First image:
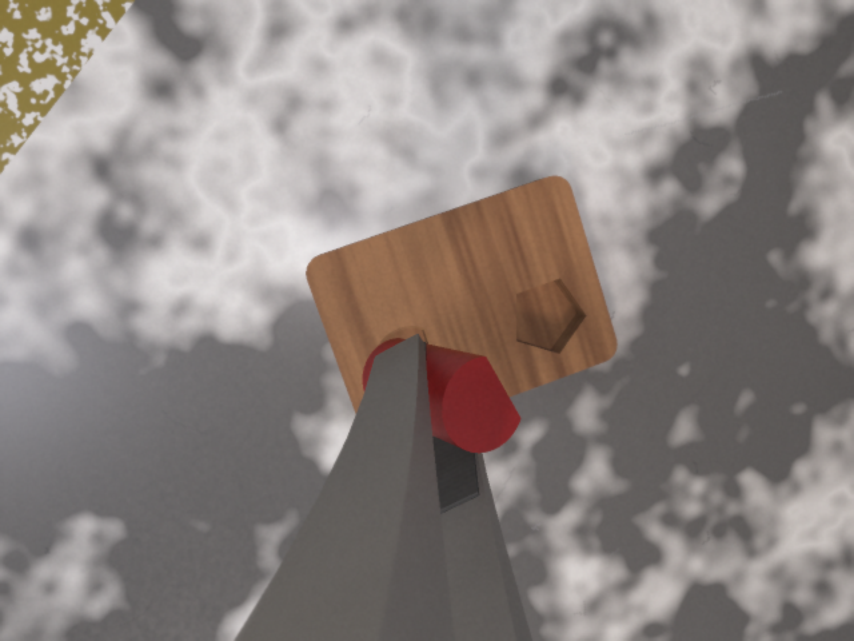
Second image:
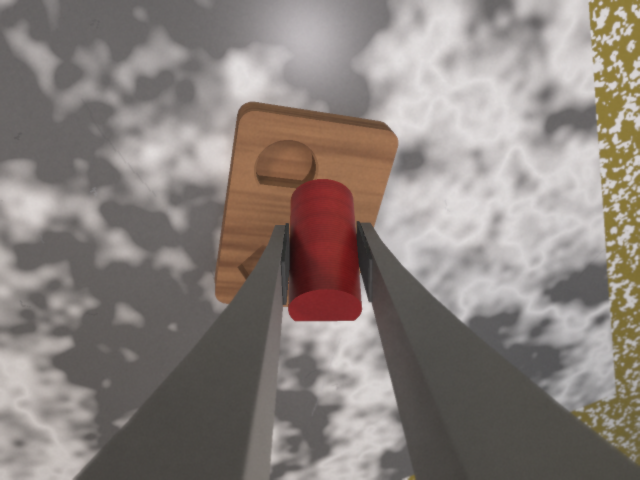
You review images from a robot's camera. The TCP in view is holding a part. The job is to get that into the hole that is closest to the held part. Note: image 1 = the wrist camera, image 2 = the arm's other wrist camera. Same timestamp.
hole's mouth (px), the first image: [411, 365]
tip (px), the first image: [398, 376]
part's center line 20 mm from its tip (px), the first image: [446, 392]
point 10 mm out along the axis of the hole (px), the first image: [416, 373]
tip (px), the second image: [322, 201]
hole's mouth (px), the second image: [286, 170]
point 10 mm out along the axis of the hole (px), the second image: [291, 185]
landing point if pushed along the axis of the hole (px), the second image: [304, 158]
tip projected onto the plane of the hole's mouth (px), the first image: [387, 354]
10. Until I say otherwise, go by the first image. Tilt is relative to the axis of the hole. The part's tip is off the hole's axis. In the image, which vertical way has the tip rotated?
Down
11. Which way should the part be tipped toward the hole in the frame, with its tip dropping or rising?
rising
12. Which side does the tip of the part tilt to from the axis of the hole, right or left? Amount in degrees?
21 degrees left
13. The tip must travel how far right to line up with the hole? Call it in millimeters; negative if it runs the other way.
5.9
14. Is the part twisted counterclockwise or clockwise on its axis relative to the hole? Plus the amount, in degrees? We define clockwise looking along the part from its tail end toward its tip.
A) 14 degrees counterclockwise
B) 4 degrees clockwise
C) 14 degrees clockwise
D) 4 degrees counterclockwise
A
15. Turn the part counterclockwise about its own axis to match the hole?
no
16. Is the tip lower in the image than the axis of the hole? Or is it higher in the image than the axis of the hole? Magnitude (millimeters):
2.8 mm higher
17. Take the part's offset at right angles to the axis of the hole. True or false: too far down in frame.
False
